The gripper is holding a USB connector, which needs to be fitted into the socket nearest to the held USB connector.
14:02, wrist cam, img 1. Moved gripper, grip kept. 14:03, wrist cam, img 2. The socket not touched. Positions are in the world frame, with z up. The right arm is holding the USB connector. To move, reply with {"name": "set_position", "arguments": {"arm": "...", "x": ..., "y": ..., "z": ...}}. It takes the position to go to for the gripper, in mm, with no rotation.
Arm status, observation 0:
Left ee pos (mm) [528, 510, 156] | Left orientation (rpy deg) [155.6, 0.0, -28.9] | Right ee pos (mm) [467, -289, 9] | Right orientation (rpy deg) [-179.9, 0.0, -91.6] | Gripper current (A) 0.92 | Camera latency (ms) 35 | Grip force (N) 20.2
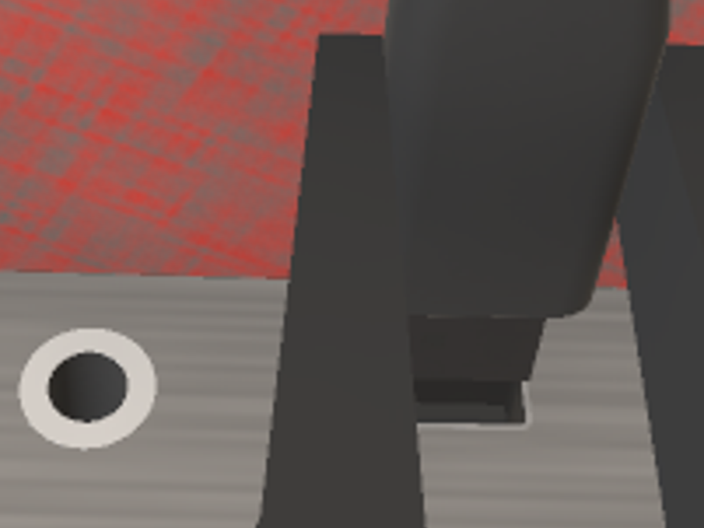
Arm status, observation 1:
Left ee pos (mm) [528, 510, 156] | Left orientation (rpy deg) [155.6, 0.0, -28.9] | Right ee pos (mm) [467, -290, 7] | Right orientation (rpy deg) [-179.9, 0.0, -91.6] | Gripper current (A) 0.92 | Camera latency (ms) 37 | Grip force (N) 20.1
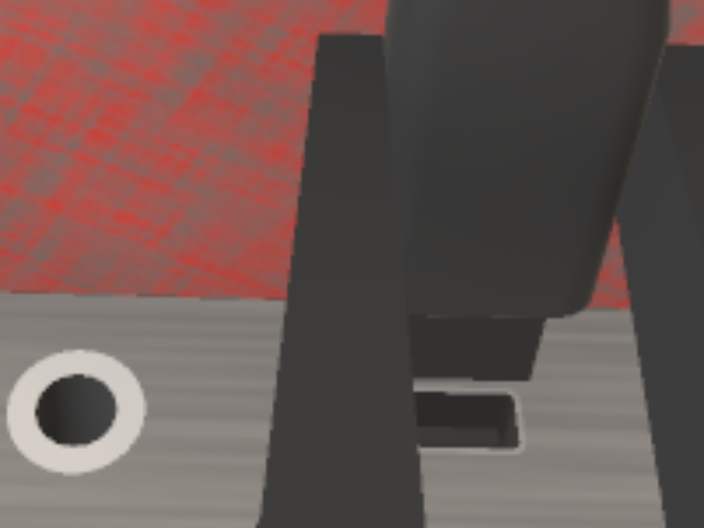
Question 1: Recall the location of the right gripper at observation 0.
[467, -289, 9]

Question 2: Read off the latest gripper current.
0.92 A
